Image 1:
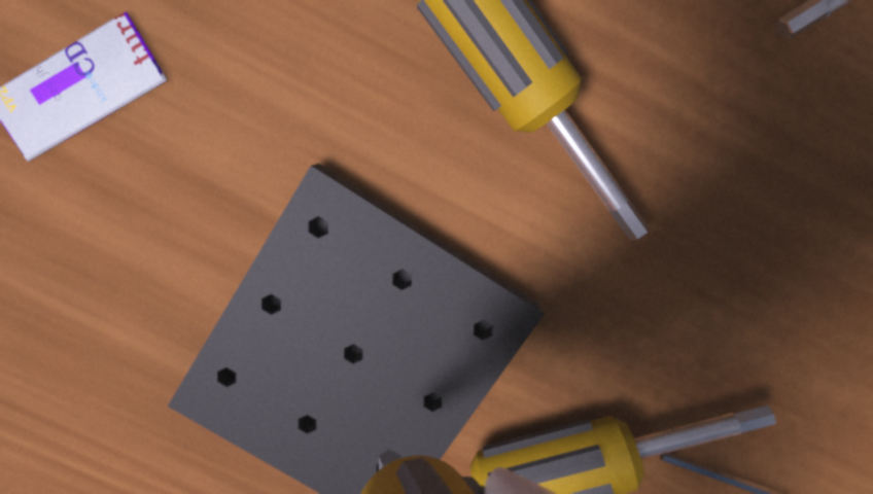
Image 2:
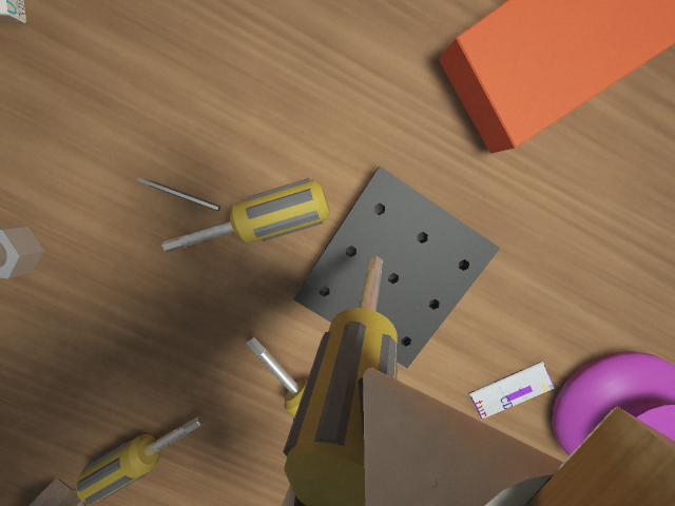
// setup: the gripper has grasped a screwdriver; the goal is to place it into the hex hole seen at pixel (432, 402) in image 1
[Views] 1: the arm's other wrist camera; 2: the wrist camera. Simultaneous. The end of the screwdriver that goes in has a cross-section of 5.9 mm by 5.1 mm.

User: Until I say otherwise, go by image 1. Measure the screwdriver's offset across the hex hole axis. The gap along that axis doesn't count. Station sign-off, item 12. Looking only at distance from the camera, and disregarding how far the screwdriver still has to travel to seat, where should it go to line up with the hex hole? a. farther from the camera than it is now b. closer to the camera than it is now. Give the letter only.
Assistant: b
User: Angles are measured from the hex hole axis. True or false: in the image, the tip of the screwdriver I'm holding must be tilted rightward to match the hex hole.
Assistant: True
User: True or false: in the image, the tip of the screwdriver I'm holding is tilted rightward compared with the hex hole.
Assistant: False
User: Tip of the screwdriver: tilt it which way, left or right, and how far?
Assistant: 9° to the right
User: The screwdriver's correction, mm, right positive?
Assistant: 9.6 mm
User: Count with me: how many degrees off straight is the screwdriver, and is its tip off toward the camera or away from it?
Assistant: 20 degrees, away from the camera.
